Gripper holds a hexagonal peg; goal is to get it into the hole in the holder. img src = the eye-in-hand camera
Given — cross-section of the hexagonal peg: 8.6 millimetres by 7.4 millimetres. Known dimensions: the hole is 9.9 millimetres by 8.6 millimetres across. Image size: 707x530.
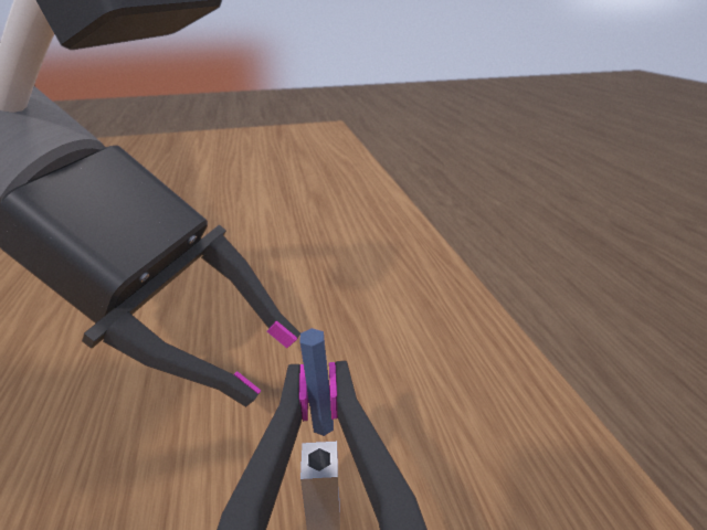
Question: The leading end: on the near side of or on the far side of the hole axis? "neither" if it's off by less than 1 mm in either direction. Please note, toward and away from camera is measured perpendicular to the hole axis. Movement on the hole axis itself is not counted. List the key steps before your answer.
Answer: Leading end at [323, 426], hole at [319, 459]
Gap along the axis ≈ 16.7 mm
Pushed straight in, it lands at [325, 454]
Its miss has a component of 4.1 px to the far side
Scale that way ≈ 2.33 px/mm
Offset = 4.1 / 2.33 = 1.8 mm
Answer: far side
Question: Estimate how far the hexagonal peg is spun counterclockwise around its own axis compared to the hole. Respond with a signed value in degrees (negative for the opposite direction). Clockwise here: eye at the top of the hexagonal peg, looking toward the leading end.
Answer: 2
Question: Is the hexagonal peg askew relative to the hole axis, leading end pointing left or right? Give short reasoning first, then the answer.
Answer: Leading end at [323, 426]
30 mm back along its center line: [315, 368]
If it were straight, that would be at [319, 367]
The difference has a component of 3.4 px left
At about 3.04 px/mm, that's 3.4 / 3.04 = 1.1 mm
Its top leans asin(1.1 / 30) = 2° that way, so its leading end points right
Answer: right
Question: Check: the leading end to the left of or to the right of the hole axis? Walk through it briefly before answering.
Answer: Leading end at [323, 426], hole at [319, 459]
Gap along the axis ≈ 16.7 mm
Pushed straight in, it lands at [325, 454]
Its miss has a component of 6.6 px right
Scale that way ≈ 2.61 px/mm
Offset = 6.6 / 2.61 = 2.5 mm
Answer: right
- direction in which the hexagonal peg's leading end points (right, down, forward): [0.05, 0.84, 0.53]
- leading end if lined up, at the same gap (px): [316, 431]
